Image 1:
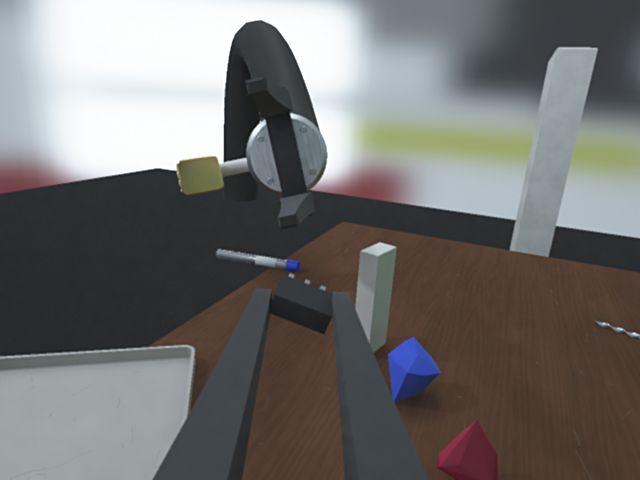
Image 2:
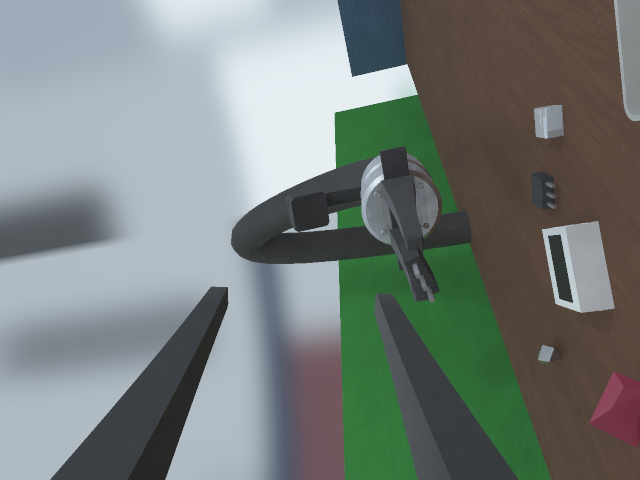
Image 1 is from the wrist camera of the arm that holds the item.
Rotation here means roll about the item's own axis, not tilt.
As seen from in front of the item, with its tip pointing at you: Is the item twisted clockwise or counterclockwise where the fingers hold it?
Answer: counterclockwise

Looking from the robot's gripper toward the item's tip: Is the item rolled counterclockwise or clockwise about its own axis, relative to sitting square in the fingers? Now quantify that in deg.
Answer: clockwise, 19 deg

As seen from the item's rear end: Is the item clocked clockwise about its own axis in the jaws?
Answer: yes
